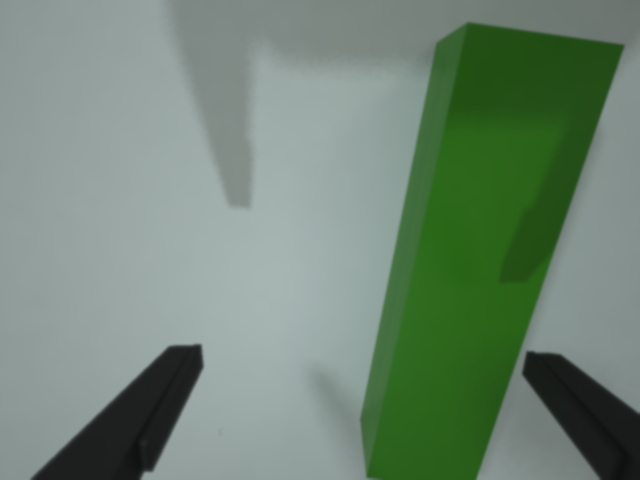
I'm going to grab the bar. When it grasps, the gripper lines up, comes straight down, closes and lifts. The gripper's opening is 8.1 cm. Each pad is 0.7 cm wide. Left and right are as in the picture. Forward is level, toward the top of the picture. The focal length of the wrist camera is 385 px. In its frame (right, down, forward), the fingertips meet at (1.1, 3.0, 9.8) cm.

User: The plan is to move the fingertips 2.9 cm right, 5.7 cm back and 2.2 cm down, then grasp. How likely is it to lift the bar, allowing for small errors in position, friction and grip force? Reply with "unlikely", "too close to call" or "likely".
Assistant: unlikely

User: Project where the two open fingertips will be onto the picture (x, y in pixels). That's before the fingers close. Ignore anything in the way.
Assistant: (319, 456) and (549, 461)

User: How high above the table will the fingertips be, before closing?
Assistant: 3.2 cm

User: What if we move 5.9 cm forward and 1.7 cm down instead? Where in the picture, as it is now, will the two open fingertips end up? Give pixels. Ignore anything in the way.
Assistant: (202, 112) and (528, 117)
